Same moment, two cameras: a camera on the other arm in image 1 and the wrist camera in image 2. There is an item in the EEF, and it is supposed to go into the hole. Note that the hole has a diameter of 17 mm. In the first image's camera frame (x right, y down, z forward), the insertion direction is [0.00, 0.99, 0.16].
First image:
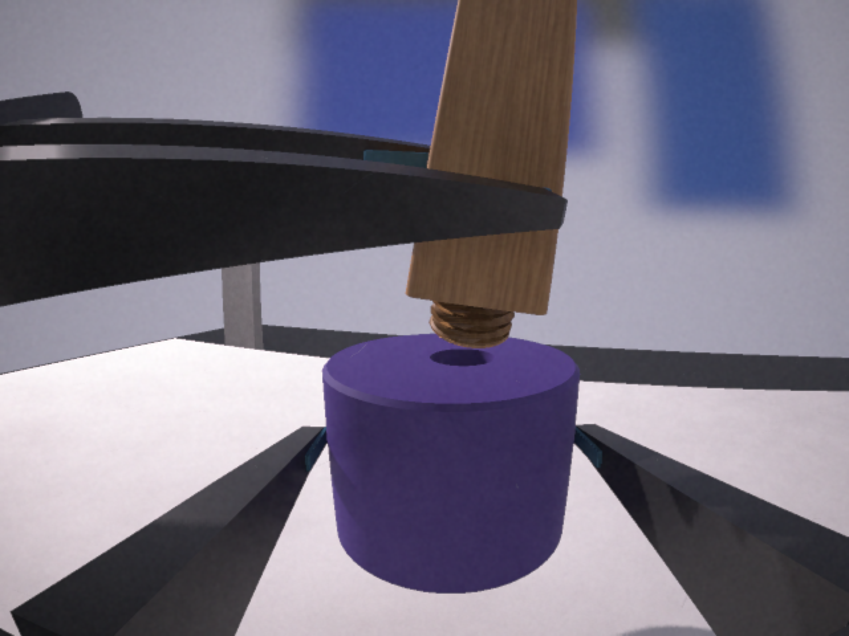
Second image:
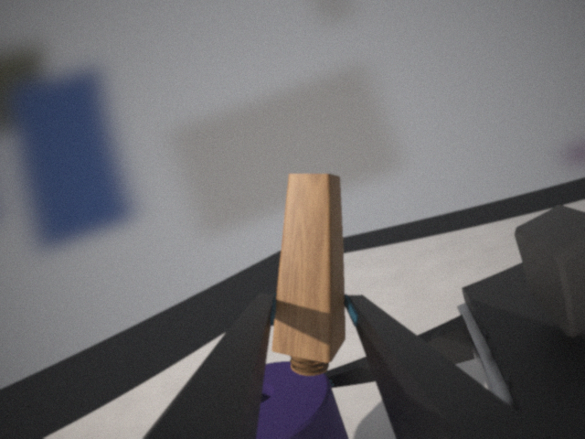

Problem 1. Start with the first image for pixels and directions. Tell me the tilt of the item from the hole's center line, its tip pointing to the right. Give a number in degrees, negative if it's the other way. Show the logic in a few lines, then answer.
Tip at [469, 328]
50 mm back along its center line: [509, 56]
If it were straight, that would be at [468, 69]
The difference has a component of 36.8 px to the right
At about 5.68 px/mm, that's 36.8 / 5.68 = 6.5 mm
Its back end leans asin(6.5 / 50) = 7° that way, so its tip points to the left
Answer: -7

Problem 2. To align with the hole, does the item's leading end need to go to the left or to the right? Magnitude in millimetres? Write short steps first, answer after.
Tip at [469, 328], hole at [462, 356]
Gap along the axis ≈ 13.9 mm
Pushed straight in, it lands at [468, 397]
Its miss has a component of 6.5 px to the right
Scale that way ≈ 4.36 px/mm
Offset = 6.5 / 4.36 = 1.5 mm
Answer: 1.5 mm left

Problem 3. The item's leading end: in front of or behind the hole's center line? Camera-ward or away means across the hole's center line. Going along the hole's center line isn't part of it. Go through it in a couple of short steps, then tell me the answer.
The first image: tip at [469, 328], hole at [462, 356]
The second image: tip at [309, 366], hole at [256, 394]
Let g be the gap along the axis, d the offset away from the first image's camera, and s the offset to the right in the first image
s ≈ 1.5 mm
In the first image it looks 5.4 mm out along the axis: 0.96 g + 0.26 d = 5.4
In the second image it looks 24.0 mm across the axis (right is positive): -0.76 d + 0.65 s = 24.0
Solving: g = 13.8 mm, d = -30.3 mm
Answer: In front

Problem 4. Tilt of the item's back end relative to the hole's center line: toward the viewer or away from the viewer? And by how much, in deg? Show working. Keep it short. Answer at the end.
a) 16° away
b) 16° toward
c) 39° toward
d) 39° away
If it were straight, the item would be seen about 78° from end-on
It's seen about 62° from end-on
Its back end leans 78 - 62 = 16° toward the viewer, so its tip points away from the viewer
Answer: b
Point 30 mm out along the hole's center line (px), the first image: [463, 241]
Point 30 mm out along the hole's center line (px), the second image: [233, 339]
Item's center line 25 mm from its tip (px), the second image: [311, 310]
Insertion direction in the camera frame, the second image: [0.29, 0.96, 0.07]
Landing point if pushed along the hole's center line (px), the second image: [318, 392]
